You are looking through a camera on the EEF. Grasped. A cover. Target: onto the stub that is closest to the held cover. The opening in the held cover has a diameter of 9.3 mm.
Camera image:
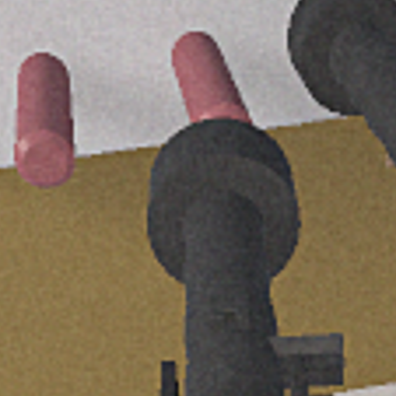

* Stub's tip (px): (226,136)
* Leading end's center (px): (221,187)
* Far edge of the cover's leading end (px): (243,248)
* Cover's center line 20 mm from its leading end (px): (226,258)
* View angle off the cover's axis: 26°
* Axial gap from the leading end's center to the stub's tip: 0.0096 m
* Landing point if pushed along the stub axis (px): (212,160)
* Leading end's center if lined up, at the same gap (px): (236,162)
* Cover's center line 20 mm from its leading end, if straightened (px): (244,254)

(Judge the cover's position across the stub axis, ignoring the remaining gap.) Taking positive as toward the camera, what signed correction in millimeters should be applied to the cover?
+2.8 mm

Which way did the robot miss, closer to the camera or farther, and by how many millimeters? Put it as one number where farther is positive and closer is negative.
+2.8 mm

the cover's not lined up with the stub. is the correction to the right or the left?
to the right

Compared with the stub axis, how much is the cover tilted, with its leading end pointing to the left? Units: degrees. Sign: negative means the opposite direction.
-7

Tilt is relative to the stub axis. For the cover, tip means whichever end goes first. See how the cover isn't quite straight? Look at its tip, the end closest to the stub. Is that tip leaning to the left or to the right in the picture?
Right
